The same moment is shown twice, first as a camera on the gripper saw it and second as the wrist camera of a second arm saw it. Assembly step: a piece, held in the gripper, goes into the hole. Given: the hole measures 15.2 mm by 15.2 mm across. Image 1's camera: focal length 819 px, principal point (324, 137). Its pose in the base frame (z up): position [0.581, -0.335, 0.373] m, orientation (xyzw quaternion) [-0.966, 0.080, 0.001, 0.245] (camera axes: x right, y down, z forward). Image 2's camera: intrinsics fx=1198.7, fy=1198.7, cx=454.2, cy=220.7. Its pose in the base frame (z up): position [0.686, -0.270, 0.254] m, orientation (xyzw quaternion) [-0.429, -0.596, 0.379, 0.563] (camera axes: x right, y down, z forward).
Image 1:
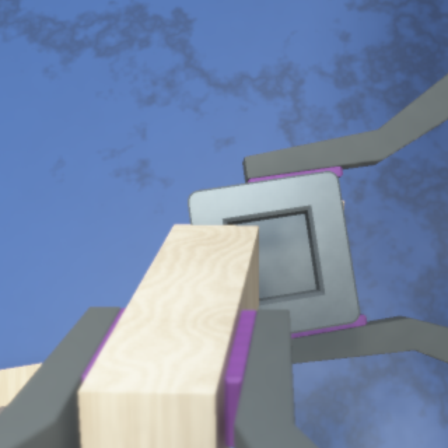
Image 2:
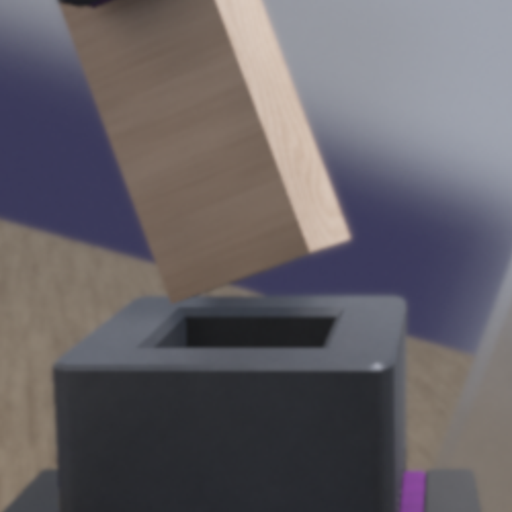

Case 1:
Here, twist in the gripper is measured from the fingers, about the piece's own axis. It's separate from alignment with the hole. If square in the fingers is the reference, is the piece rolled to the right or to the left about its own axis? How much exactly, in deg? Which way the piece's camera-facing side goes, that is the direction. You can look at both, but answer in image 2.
0°

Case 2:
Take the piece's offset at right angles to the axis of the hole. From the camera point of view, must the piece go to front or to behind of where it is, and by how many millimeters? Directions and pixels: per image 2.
To front, 10.1 mm

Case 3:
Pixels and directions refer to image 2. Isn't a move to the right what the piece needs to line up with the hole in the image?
No

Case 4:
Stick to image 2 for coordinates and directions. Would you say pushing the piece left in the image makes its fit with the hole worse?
No

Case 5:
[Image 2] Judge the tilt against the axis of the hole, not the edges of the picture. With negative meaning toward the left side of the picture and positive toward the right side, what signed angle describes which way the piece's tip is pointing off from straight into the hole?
+19°

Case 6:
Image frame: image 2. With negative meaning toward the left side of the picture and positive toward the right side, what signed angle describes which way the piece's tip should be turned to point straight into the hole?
-19°

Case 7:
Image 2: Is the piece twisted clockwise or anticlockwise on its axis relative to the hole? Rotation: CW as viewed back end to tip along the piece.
clockwise

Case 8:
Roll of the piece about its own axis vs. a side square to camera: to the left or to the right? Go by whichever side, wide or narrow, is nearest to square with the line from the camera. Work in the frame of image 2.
left

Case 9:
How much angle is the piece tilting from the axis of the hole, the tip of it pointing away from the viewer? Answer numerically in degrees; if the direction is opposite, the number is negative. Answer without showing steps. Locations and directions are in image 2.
-11
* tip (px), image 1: (217, 265)
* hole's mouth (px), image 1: (273, 256)
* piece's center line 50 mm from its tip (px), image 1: (160, 420)
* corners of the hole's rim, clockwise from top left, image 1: (226, 222), (307, 209), (320, 291), (238, 304)
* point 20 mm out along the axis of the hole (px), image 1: (275, 255)
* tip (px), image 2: (265, 269)
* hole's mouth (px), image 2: (248, 325)
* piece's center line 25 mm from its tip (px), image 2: (179, 39)
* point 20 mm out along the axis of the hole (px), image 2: (243, 112)
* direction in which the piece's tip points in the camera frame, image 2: [0.35, 0.94, 0.00]
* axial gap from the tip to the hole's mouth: 3.4 mm
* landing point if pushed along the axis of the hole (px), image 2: (266, 302)
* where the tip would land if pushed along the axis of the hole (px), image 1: (218, 265)
